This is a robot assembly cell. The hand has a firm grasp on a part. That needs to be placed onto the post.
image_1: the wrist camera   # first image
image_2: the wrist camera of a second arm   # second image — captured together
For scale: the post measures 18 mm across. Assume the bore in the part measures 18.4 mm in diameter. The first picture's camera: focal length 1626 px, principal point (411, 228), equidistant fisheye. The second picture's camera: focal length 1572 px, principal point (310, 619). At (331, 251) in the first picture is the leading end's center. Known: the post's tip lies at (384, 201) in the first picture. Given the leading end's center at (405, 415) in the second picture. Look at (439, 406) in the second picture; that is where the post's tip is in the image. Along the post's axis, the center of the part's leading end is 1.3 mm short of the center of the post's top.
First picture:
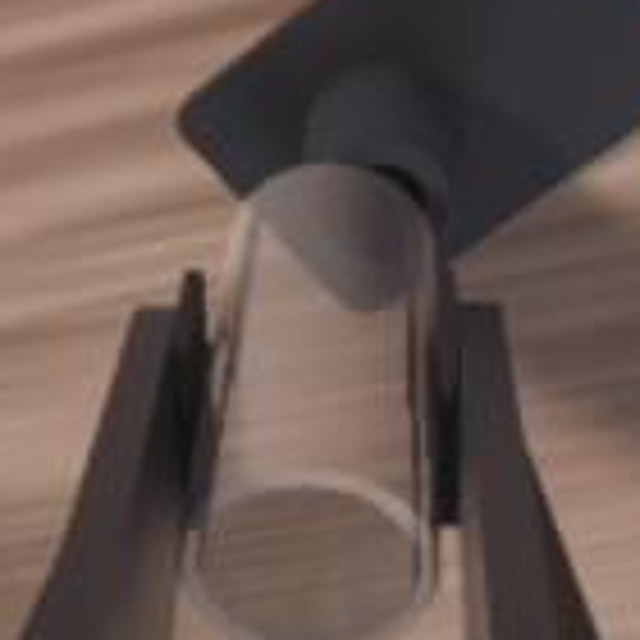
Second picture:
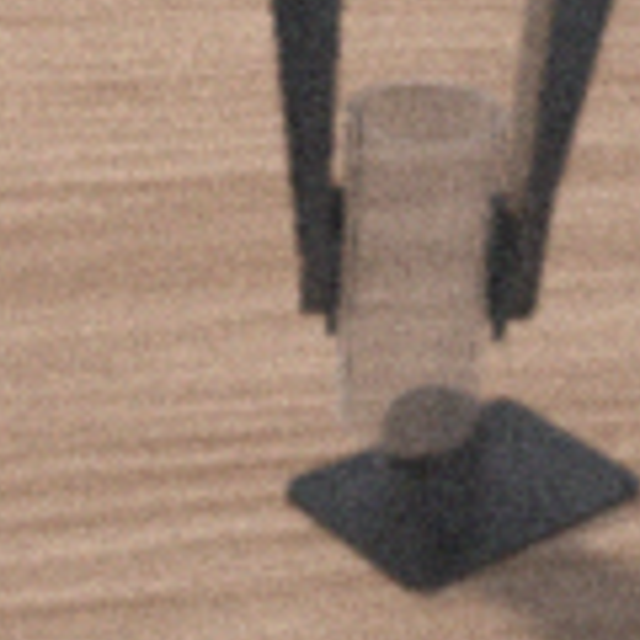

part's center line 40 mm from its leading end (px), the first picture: (312, 502)
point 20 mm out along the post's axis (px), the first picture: (385, 299)
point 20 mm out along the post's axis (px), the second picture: (451, 290)
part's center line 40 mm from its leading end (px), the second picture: (422, 170)
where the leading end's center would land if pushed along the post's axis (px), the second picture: (404, 422)
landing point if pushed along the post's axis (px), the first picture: (331, 245)
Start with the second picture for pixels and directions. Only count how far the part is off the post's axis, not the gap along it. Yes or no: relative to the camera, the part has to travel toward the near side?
No
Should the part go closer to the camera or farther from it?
Farther
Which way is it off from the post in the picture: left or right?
Left
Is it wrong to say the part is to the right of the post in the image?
Yes
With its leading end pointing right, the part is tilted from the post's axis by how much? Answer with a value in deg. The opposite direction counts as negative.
1
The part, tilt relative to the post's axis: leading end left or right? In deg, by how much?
right, 1°
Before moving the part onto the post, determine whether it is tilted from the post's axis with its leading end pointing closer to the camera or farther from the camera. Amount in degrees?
farther, 4°
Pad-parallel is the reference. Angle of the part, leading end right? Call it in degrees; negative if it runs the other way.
1
